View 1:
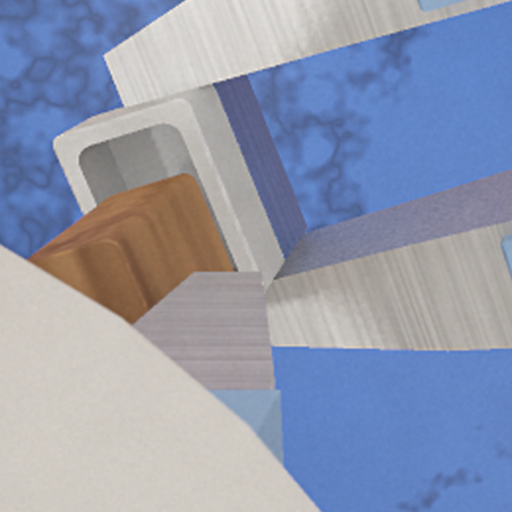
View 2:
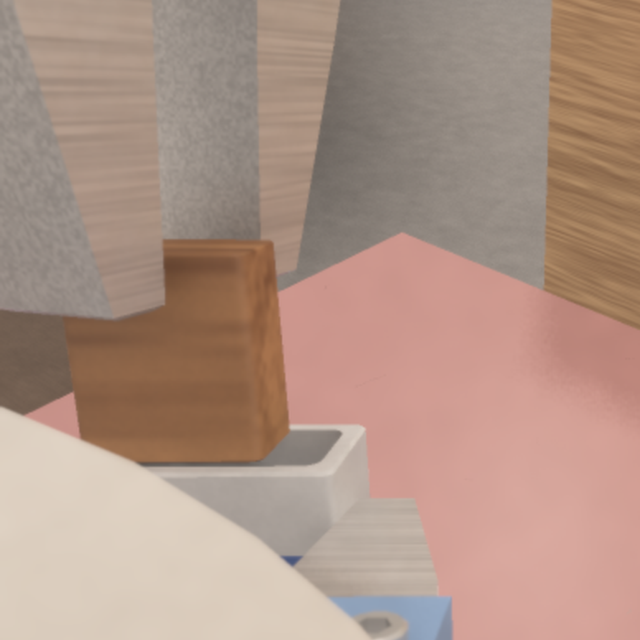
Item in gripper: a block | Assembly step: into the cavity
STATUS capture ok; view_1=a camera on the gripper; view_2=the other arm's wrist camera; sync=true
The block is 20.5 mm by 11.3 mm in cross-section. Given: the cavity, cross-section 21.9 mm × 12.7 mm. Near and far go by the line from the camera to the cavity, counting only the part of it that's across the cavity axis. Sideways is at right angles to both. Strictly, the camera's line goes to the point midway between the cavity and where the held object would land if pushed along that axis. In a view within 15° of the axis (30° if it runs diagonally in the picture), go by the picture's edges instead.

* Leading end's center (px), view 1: (180, 261)
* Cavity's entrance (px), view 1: (160, 219)
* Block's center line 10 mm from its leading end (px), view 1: (151, 292)
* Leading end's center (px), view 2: (191, 445)
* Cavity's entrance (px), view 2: (241, 447)
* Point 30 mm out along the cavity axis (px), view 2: (215, 197)
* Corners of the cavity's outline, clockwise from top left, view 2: (122, 467), (171, 429), (346, 429), (317, 466)
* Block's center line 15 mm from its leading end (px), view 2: (177, 324)
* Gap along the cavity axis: 0 mm
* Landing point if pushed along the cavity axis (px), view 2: (191, 448)
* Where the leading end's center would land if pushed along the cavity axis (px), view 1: (181, 260)
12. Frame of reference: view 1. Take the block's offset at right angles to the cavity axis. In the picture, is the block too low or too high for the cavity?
It's too low in the picture.
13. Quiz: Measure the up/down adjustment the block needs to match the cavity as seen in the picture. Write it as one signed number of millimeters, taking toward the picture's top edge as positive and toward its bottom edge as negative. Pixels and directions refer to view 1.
+5 mm
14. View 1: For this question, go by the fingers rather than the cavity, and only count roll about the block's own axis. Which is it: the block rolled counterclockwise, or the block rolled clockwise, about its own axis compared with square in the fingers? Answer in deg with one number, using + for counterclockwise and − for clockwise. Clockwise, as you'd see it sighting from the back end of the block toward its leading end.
18
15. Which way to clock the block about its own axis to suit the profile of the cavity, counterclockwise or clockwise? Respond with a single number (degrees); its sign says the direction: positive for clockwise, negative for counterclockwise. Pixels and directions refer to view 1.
0
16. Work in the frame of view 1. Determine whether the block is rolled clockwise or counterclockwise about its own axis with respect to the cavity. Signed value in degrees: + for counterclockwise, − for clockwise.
0
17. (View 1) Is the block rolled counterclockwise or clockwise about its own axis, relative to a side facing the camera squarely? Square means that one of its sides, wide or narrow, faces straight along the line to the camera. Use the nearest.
Clockwise
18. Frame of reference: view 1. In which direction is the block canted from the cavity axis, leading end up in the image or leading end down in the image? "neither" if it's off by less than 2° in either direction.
neither
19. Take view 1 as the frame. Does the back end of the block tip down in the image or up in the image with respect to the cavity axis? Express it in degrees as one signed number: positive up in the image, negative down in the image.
0
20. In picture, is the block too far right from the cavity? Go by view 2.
No
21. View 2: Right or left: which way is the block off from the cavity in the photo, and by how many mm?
Left, 5 mm
